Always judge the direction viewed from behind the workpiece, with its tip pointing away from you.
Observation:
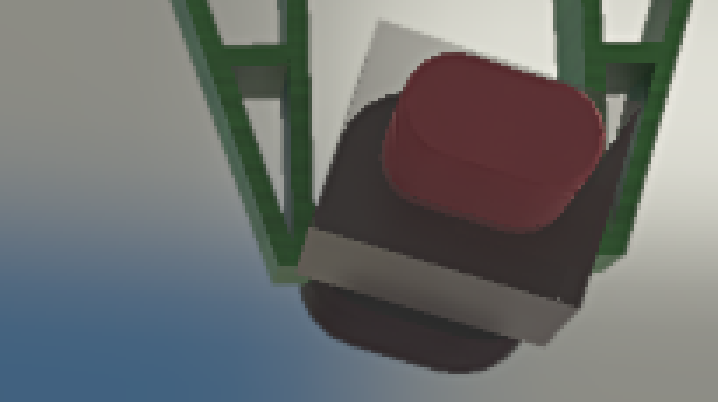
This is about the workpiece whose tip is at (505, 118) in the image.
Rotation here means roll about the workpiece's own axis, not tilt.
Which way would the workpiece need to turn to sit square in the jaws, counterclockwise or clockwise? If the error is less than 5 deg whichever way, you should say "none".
Clockwise
